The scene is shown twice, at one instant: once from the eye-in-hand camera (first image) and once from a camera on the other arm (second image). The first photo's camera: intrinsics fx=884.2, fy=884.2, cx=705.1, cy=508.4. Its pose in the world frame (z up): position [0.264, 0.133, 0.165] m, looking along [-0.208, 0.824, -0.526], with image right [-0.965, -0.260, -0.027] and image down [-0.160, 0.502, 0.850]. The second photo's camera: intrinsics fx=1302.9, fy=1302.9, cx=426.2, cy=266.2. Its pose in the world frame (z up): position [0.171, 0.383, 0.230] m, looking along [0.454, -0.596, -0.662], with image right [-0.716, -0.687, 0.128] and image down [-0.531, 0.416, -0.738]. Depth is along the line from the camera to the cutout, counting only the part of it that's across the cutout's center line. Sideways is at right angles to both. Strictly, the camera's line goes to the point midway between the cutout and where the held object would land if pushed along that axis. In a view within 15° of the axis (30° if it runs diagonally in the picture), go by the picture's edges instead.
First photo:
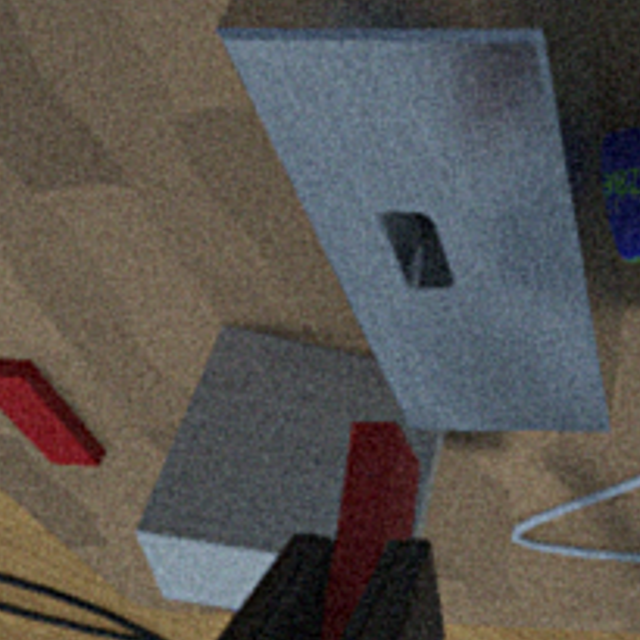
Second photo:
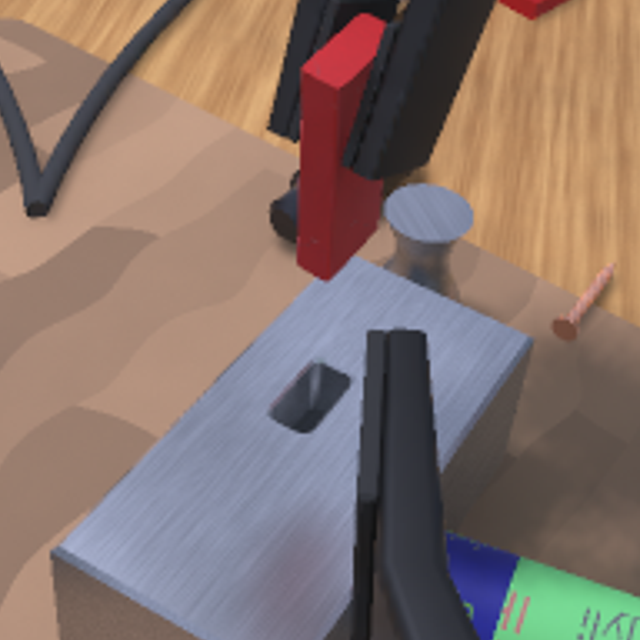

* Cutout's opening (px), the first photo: [418, 254]
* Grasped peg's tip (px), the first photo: [388, 444]
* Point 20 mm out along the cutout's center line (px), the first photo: [395, 335]
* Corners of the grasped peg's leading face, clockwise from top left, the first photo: [349, 420], [396, 420], [422, 465], [380, 465]
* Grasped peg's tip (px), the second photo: [338, 244]
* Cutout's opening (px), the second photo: [311, 394]
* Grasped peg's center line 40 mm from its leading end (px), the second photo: [349, 73]
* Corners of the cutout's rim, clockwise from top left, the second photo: [316, 357], [355, 376], [307, 434], [266, 413]
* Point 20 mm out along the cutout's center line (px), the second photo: [319, 321]
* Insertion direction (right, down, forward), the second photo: [-0.13, 0.74, 0.66]
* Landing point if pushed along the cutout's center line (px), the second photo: [320, 406]
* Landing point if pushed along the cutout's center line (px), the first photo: [436, 261]

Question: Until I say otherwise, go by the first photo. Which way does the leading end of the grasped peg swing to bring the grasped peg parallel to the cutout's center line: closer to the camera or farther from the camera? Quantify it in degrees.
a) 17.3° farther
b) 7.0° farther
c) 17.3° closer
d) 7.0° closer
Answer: b

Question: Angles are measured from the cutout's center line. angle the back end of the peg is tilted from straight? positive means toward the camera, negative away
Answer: -7.0°

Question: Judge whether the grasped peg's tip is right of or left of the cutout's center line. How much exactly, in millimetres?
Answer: Right, 3.4 mm

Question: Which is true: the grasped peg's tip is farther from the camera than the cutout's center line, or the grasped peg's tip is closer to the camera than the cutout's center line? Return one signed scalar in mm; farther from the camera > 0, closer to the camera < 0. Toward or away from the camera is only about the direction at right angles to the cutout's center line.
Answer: 0.2

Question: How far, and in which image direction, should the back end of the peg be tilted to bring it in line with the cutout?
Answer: 6.6° to the left
